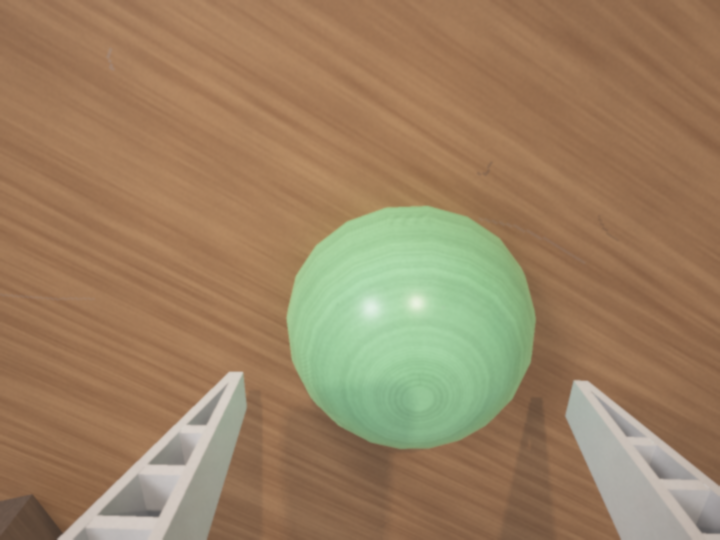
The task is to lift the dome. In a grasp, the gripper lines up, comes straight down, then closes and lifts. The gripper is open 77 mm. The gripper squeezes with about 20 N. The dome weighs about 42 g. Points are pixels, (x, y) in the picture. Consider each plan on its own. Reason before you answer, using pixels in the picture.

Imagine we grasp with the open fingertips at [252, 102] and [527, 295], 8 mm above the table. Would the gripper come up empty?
Way in: a finger hits the dome at [525, 329].
Answer: Yes.

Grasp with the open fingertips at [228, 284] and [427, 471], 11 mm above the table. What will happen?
Way in: clear.
The fingers overlap it by 16 mm from their tips.
They meet a corner or a slope.
That's too steep for friction to hold.
Answer: It slips out of the fingers as they lift.
